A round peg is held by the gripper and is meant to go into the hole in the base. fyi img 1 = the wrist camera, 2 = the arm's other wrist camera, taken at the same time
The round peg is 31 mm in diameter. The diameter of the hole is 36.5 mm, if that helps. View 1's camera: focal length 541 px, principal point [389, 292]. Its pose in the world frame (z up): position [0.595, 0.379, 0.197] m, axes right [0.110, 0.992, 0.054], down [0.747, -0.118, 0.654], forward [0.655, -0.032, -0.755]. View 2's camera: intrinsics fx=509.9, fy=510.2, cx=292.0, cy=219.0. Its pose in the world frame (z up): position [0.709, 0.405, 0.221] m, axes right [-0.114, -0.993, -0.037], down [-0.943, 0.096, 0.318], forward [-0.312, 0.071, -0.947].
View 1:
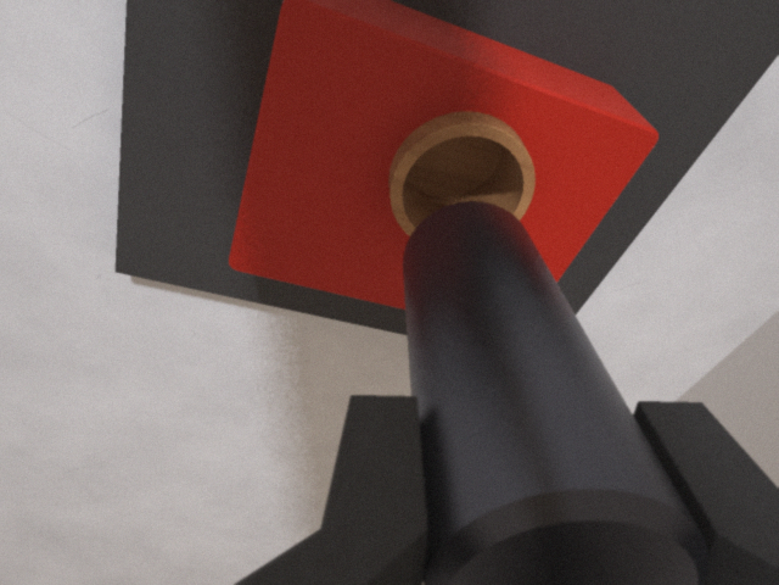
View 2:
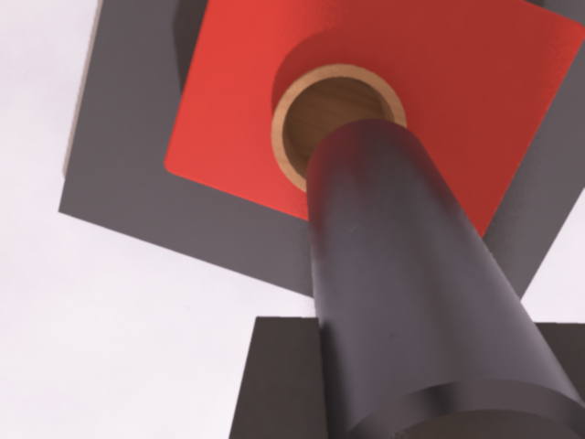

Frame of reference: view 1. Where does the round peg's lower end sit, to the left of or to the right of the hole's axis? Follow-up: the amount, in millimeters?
Left, 3.8 mm
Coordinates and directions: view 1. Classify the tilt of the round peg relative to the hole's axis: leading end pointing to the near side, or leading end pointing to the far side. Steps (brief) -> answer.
If it were straight, the round peg would be seen about 39° from end-on
It's seen about 27° from end-on
Its back end leans 39 - 27 = 12° to the near side, so its leading end points to the far side
So: Far side
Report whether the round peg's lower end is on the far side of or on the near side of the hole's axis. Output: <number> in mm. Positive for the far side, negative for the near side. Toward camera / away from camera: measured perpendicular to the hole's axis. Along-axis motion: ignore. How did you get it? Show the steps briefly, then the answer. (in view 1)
Leading end at [466, 259], hole at [462, 193]
Gap along the axis ≈ 37.3 mm
Pushed straight in, it lands at [445, 182]
Its miss has a component of 15.9 px to the near side
Scale that way ≈ 2.91 px/mm
Offset = 15.9 / 2.91 = 5.5 mm
So: -5.5
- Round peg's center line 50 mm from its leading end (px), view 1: [507, 396]
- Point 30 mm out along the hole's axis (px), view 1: [480, 253]
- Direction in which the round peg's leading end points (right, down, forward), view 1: [-0.01, -0.50, 0.87]
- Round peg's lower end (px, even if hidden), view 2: [366, 175]
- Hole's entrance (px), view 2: [338, 135]
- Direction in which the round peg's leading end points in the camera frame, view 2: [-0.01, -0.50, 0.87]
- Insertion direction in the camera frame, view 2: [0.04, -0.32, 0.95]
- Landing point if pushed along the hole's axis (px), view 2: [354, 147]
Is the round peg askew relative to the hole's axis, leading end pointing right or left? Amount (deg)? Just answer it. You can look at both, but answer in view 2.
Left, 3 degrees
